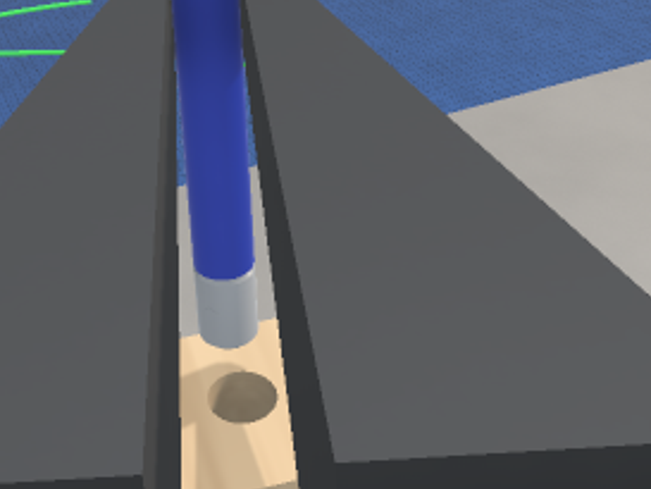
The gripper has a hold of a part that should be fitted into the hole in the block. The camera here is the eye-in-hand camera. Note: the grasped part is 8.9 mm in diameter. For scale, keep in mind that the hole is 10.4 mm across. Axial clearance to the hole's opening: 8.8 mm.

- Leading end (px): (228, 333)
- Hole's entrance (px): (242, 396)
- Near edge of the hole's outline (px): (244, 423)
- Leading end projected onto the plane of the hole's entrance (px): (232, 379)
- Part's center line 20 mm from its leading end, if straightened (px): (221, 219)

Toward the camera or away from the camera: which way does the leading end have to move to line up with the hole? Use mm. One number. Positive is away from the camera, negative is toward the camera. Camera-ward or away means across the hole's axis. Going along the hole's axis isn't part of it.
-3.6

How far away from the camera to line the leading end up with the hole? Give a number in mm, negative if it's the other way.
-3.6

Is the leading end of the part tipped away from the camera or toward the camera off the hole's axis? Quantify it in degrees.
0.2 degrees away

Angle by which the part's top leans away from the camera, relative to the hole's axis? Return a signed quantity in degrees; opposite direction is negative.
-0.2
